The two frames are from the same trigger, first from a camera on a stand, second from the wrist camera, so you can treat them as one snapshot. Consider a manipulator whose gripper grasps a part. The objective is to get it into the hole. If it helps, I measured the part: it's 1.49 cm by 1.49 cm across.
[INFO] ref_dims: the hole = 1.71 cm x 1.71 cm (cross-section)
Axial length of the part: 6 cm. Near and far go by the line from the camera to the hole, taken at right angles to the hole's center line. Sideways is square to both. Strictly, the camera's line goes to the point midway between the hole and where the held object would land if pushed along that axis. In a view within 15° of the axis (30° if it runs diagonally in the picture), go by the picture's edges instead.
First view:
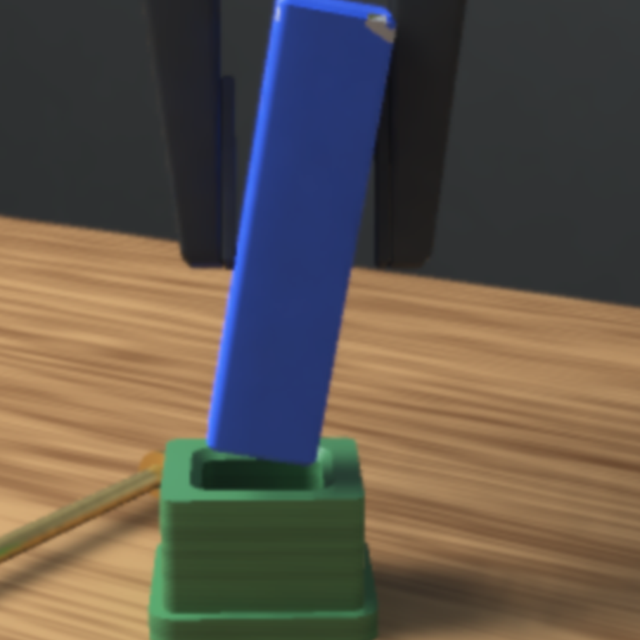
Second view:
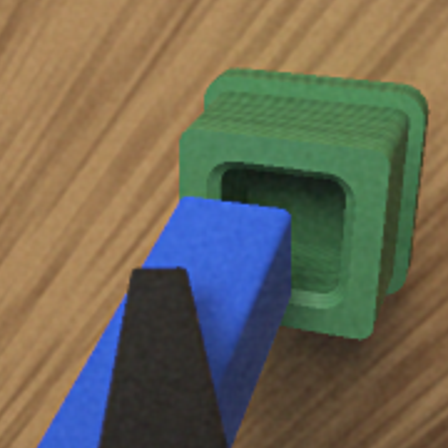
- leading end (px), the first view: x=260, y=444
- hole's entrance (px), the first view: x=262, y=467
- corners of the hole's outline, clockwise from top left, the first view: x=202, y=449, x=320, y=448, x=324, y=486, x=199, y=487
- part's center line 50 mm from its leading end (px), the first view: x=323, y=78
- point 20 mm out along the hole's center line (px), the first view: x=260, y=328
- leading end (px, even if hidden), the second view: x=237, y=246
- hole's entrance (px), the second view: x=277, y=236
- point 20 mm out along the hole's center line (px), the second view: x=233, y=308
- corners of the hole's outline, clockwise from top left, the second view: x=217, y=169, x=345, y=186, x=335, y=301, x=215, y=281
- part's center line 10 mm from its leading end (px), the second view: x=215, y=293
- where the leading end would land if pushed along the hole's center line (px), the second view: x=247, y=231
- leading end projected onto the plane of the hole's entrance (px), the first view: x=261, y=476

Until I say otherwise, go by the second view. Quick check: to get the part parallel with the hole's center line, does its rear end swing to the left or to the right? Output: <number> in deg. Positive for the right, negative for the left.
-5

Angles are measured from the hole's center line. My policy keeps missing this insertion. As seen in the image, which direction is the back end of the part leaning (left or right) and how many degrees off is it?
Right, 5 degrees

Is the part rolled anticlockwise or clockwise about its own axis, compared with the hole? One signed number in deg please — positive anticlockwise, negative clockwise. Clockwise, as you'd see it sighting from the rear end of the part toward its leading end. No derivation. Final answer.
0

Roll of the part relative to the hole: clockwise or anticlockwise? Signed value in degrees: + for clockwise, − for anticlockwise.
0

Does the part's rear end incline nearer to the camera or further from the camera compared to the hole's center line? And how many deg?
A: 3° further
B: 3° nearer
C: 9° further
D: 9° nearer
C

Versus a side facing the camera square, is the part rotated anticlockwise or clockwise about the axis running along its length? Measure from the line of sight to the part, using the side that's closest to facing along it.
anticlockwise
